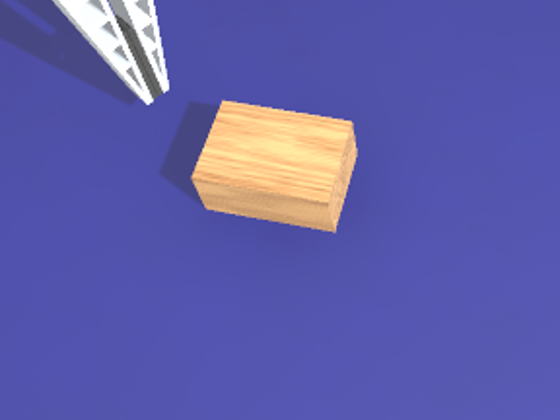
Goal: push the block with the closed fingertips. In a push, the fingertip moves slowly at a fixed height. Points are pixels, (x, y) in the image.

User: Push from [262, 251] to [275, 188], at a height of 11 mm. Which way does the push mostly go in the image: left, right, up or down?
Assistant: up

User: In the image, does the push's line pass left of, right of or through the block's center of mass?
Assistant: Through it

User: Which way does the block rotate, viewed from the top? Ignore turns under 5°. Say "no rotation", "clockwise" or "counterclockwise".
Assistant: no rotation
